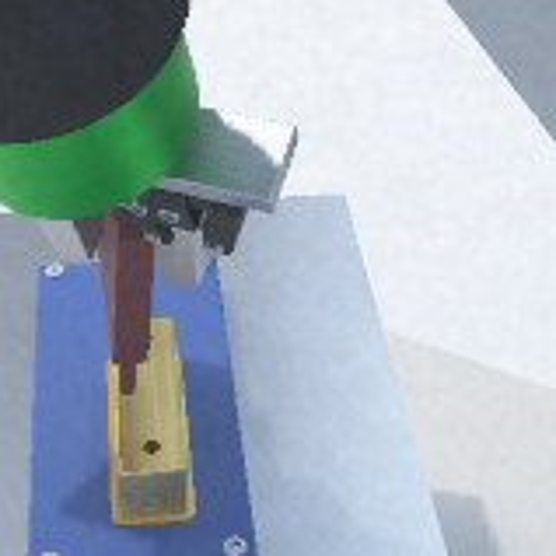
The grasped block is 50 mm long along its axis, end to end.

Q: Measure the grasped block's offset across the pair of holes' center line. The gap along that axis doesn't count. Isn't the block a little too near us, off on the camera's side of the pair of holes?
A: No
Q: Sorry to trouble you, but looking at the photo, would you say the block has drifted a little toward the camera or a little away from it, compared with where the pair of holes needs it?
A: away
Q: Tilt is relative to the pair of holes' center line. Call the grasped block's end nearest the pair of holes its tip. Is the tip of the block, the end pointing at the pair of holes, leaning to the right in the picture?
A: No
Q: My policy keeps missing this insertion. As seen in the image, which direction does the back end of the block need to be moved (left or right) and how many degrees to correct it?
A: Left, 3 degrees
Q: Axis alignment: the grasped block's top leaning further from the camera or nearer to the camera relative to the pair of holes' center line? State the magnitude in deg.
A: 2° nearer
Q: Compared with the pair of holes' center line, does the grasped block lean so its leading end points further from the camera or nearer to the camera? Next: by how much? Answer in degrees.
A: 2° further
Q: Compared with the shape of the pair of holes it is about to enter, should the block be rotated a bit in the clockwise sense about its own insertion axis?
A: Yes
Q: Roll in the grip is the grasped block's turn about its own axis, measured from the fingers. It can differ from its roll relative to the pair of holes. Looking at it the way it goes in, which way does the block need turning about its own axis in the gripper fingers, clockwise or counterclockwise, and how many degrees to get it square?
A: 30° clockwise
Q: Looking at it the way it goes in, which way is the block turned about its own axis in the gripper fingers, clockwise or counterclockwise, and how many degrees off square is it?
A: 30° counterclockwise
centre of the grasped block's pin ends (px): [118, 335]
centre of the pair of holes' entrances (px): [147, 389]
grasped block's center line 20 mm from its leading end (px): [121, 273]
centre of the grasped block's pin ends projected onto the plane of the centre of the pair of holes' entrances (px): [119, 365]
